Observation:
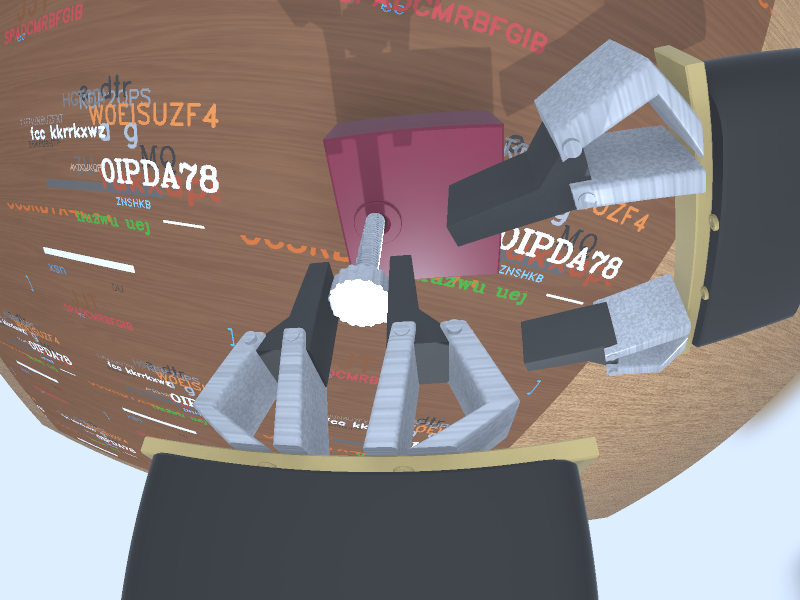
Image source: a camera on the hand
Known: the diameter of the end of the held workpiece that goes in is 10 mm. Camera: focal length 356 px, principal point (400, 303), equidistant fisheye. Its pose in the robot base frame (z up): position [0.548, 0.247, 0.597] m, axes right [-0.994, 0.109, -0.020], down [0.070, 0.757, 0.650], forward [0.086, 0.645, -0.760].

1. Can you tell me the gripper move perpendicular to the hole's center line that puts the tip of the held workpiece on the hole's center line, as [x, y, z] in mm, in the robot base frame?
[-0.4, 3.4, 0.0]
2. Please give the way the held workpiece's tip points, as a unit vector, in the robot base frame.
[-0.02, -0.04, -1.00]
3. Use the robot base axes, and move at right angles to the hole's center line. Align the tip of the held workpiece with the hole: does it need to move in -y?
No
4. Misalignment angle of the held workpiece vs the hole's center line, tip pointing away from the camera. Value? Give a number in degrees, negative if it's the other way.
-2.6
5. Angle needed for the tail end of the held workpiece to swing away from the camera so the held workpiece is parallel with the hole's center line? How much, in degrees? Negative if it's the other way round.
-2.6
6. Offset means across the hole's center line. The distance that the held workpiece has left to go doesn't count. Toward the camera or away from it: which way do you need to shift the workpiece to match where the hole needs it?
Away
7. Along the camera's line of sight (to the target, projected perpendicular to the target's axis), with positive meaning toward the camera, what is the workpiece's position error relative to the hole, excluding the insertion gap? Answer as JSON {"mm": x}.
{"mm": 3}
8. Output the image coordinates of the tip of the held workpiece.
(375, 220)
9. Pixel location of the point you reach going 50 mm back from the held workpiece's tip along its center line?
(363, 285)
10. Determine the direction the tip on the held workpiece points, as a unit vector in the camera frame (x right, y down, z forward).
[0.04, -0.68, 0.73]
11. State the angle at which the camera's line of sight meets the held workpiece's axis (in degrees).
30.3°
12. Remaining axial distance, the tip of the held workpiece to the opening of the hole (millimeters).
3 mm
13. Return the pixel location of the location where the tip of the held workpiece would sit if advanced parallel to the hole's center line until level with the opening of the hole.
(375, 218)
